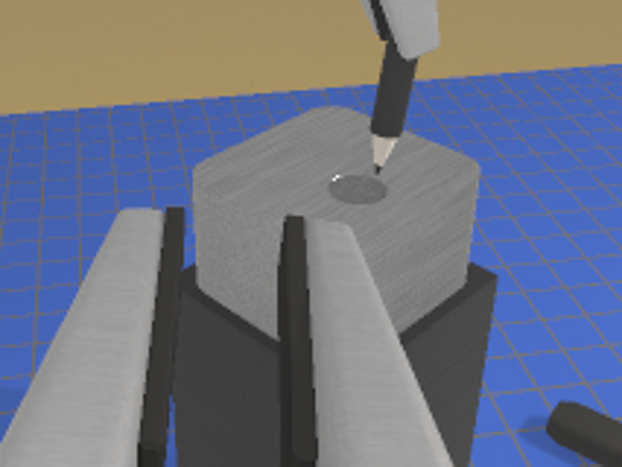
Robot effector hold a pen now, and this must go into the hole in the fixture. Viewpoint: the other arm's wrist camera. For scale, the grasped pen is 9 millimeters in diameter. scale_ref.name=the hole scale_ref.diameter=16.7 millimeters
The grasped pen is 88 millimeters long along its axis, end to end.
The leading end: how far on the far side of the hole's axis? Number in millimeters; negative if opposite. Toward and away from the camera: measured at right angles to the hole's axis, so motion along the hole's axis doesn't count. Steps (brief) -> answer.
Leading end at (376, 173), hole at (357, 188)
Gap along the axis ≈ 4.1 mm
Pushed straight in, it lands at (375, 186)
Its miss has a component of 3.4 px away from the camera
Scale that way ≈ 1.8 px/mm
Offset = 3.4 / 1.8 = 1.9 mm
=> 1.9
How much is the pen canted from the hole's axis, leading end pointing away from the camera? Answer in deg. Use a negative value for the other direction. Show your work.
If it were straight, the pen would be seen about 60° from end-on
It's seen about 62° from end-on
Its top leans 62 - 60 = 2° away from the camera, so its leading end points towards the camera
=> -2
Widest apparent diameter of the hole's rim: 59 px
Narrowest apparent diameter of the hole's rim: 30 px
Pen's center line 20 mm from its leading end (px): (389, 110)
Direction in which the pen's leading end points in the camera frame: [-0.09, 0.87, 0.49]
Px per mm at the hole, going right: 3.5
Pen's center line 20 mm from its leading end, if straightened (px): (381, 110)
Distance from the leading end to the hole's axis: 5.4 mm
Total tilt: 7°
